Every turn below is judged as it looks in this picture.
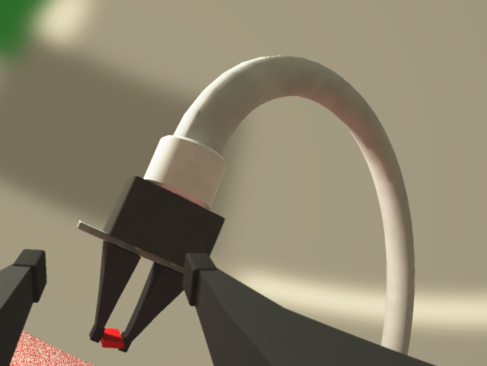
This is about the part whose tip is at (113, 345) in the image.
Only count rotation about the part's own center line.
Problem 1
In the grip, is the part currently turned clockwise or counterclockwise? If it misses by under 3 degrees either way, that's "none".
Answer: counterclockwise
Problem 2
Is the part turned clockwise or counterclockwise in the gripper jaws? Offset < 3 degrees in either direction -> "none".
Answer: counterclockwise
